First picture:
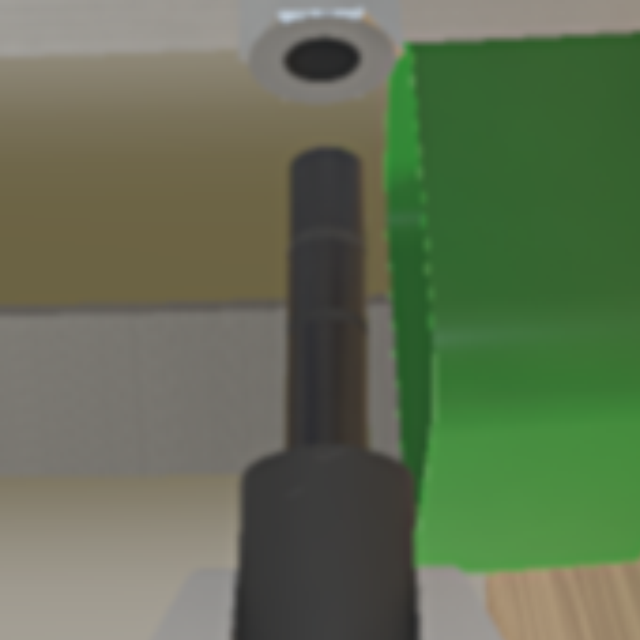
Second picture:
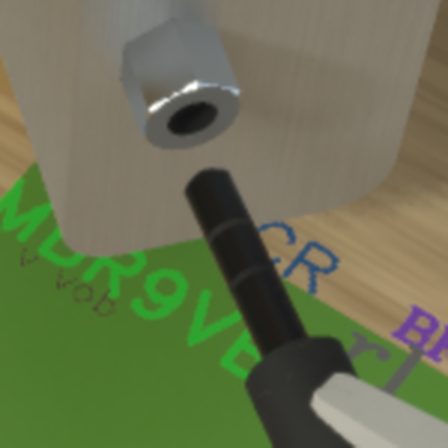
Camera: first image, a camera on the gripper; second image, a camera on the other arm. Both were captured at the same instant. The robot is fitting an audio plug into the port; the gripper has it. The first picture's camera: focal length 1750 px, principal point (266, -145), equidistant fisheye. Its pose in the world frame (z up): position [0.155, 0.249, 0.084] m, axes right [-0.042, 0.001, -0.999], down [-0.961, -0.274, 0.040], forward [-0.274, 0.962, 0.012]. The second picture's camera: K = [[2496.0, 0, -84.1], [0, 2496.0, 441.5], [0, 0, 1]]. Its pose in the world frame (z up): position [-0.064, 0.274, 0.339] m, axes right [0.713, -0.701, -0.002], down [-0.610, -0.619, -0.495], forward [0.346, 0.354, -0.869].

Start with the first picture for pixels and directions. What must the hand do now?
Tilt the audio plug's tail end 2 degrees right and 3 degrees farther from the camera, pivoting on its tip. Move the audio plug 1.3 mm closer to the camera. Then push it straight in.
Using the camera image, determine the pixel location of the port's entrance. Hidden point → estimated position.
(322, 59)
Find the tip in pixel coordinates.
(326, 160)
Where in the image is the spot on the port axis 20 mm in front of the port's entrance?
(332, 261)
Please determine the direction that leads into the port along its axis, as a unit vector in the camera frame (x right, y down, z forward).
[-0.02, -0.72, 0.69]
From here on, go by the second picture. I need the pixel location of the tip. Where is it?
(204, 179)
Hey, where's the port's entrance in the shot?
(192, 118)
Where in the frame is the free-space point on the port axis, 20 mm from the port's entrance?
(240, 244)
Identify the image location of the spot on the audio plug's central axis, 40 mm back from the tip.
(326, 435)
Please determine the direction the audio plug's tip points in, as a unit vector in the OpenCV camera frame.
[-0.30, -0.81, 0.51]
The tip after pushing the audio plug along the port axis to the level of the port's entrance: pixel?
(182, 120)
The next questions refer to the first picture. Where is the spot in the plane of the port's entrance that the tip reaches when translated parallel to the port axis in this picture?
(322, 69)
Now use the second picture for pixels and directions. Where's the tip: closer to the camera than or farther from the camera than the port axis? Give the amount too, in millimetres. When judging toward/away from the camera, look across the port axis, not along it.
closer, 0.4 mm
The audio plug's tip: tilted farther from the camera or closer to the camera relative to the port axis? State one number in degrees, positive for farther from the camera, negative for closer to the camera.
+1
